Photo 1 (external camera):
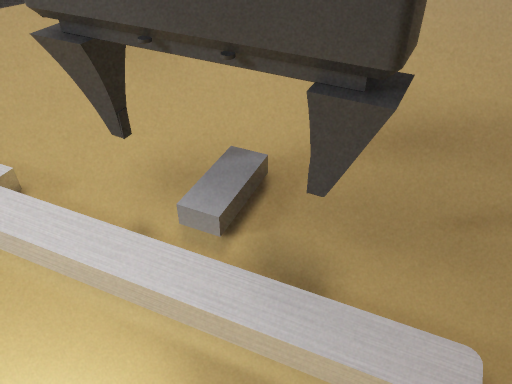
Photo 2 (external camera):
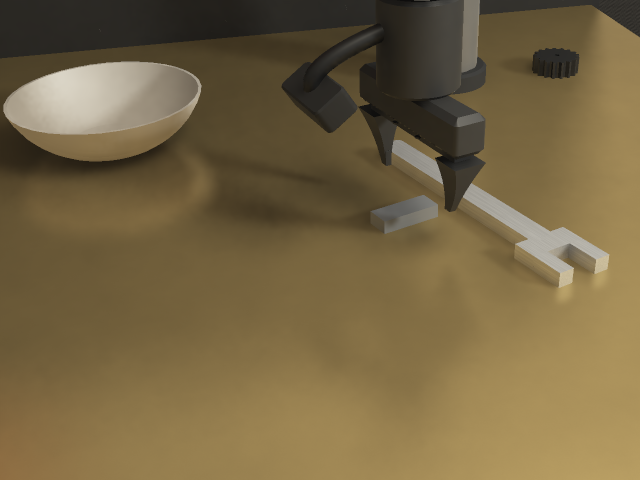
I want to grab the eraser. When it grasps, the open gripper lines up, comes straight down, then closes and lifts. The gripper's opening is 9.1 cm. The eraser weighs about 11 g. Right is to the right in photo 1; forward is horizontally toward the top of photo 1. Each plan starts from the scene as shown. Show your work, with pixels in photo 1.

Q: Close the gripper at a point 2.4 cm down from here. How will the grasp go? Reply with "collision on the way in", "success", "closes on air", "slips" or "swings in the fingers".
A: Open fingertips: (136, 177) and (304, 233)
Their height above the table: 0.5 cm
Way in: clear.
The fingers overlap it by 0.7 cm from their tips.
Width at the pads: 2.1 cm
Once gripped, the pads press on it head-on.
Weight: about 11 g
Center of mass: (226, 187), 1.2 cm horizontally from the middle of where it's gripped
The pads can hold that.
Answer: success

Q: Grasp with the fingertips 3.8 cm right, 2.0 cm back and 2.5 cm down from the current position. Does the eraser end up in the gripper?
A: Open fingertips: (208, 204) and (404, 270)
Their height above the table: 0.3 cm
Way in: a finger hits the eraser at (210, 188).
Answer: No

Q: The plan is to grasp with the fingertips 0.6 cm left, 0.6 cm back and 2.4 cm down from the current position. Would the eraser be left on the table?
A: Open fingertips: (121, 184) and (291, 242)
Their height above the table: 0.5 cm
Way in: clear.
The fingers overlap it by 0.7 cm from their tips.
Width at the pads: 2.1 cm
Once gripped, the pads press on it head-on.
Weight: about 11 g
Center of mass: (226, 187), 2.0 cm horizontally from the middle of where it's gripped
The pads can hold that.
Answer: No

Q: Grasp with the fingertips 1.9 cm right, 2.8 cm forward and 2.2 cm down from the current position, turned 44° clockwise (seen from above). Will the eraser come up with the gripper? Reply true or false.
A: Open fingertips: (230, 124) and (289, 221)
Their height above the table: 0.6 cm
Way in: clear.
The fingers overlap it by 0.5 cm from their tips.
They meet a corner or a slope.
That's too steep for friction to hold.
Answer: false
